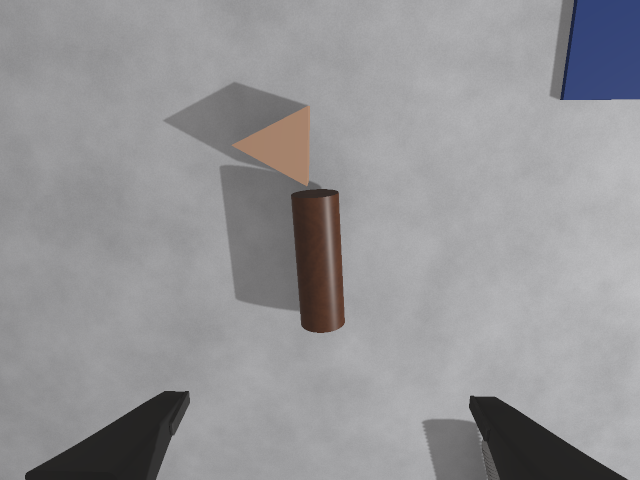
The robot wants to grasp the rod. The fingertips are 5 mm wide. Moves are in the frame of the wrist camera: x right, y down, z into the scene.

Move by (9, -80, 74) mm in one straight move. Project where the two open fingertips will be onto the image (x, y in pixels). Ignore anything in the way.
(251, 188) and (438, 189)

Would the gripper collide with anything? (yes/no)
no

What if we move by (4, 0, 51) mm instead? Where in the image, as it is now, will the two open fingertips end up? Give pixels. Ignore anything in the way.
(230, 357) and (439, 360)
